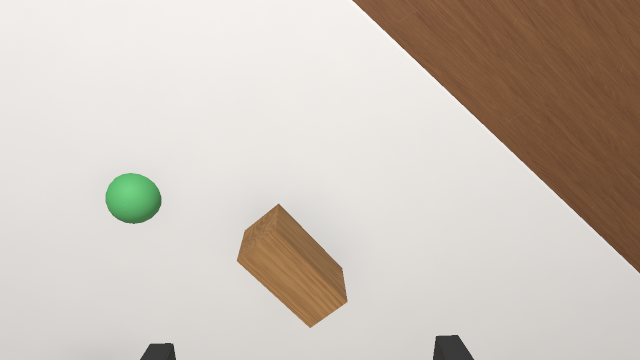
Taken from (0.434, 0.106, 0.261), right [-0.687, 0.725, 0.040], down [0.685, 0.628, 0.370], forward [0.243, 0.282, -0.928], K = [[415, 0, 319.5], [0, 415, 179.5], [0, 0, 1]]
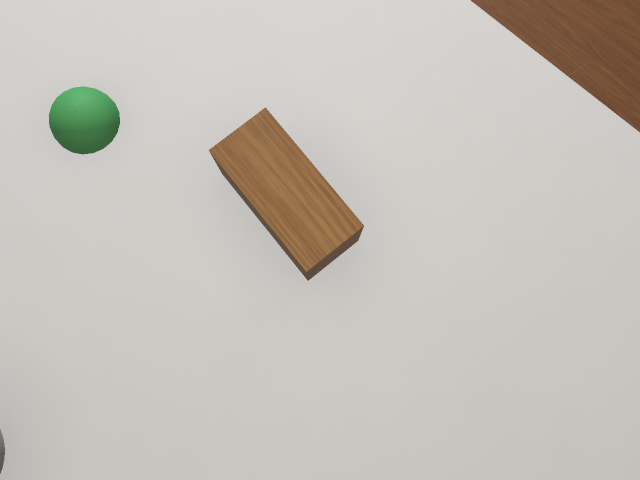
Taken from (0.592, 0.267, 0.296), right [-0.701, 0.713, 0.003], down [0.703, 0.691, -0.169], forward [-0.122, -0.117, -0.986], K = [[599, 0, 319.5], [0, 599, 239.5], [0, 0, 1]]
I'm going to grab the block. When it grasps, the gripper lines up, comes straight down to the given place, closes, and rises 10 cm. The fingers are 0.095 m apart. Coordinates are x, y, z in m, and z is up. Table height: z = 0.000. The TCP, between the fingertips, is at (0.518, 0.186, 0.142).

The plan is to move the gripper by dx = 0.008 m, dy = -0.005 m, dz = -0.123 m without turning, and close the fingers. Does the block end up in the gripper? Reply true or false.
false

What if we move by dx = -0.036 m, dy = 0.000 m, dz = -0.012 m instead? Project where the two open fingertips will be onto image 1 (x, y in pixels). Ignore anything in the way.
(243, 275) and (495, 270)
